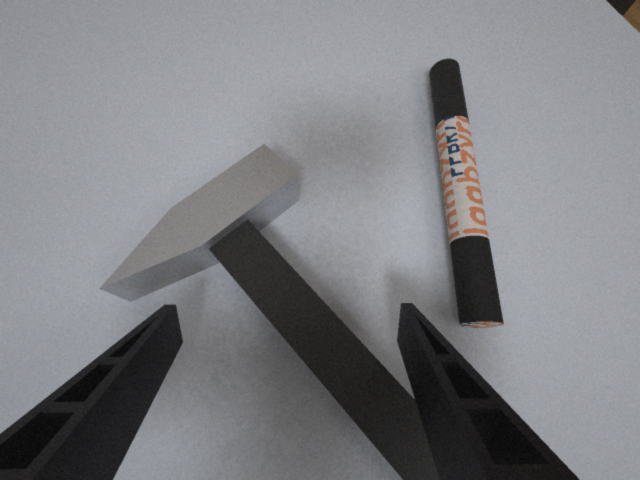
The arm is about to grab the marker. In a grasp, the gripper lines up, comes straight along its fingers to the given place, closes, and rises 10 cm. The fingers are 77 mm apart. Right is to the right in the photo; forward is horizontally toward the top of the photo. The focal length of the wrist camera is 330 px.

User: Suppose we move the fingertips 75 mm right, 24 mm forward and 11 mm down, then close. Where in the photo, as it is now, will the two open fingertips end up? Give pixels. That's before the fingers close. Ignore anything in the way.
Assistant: [383, 267] and [569, 266]

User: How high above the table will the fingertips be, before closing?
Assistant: 13 mm

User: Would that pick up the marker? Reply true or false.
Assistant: true
